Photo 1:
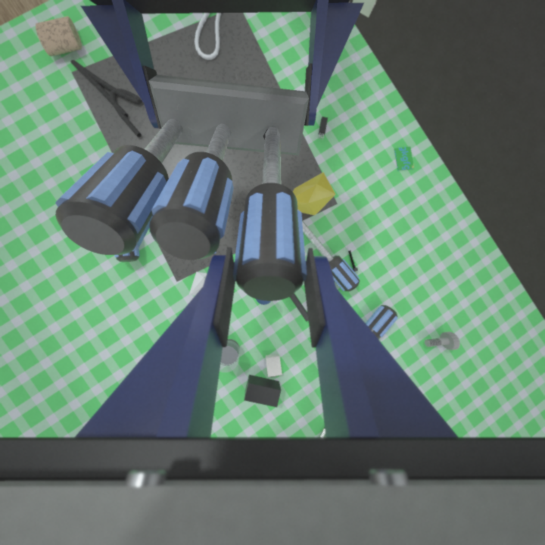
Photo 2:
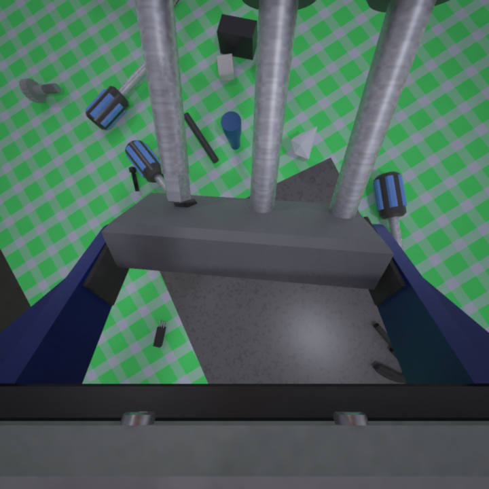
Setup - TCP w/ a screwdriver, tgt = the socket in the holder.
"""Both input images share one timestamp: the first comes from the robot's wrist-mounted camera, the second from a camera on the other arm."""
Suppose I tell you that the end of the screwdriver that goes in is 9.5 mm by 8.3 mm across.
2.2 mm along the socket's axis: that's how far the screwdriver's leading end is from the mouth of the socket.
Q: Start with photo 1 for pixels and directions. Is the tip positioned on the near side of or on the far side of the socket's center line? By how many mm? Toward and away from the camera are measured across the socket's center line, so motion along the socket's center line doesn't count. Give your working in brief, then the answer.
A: Photo 1: tip at [272, 133], socket at [270, 136]
Photo 2: tip at [179, 199], socket at [185, 202]
Let g be the gap along the axis, d the offset away from photo 1's camera, and s the offset to the right in photo 1
s ≈ 1.4 mm
In photo 1 it looks -1.7 mm out along the axis: 0.34 g + 0.94 d - 0.01 s = -1.7
In photo 2 it looks 1.3 mm out along the axis: 0.93 g + 0.36 d + 0.12 s = 1.3
Solving: g = 2.2 mm, d = -2.6 mm
=> near side, 2.6 mm
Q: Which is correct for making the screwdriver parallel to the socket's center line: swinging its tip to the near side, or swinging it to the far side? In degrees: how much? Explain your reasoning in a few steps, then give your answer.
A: If it were straight, the screwdriver would be seen about 20° from end-on
It's seen about 25° from end-on
Its tail end leans 25 - 20 = 5° to the far side, so its tip points to the near side
=> far side, 5°
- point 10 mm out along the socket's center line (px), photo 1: [270, 143]
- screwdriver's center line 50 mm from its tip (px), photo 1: [271, 181]
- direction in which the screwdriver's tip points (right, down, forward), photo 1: [0.01, -0.84, 0.55]
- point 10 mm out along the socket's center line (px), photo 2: [181, 177]
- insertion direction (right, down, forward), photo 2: [-0.03, 0.82, 0.57]
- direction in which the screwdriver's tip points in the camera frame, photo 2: [-0.04, 0.87, 0.49]
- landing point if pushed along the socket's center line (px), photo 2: [180, 205]
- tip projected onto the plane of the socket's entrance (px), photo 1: [272, 132]
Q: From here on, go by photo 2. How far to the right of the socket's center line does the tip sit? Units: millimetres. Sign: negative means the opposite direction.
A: -2.2
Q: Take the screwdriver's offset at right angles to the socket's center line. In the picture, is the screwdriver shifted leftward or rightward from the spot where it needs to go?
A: It's shifted leftward.
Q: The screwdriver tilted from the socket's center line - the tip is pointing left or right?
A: left
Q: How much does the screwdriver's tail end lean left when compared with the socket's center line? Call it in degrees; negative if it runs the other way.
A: -2
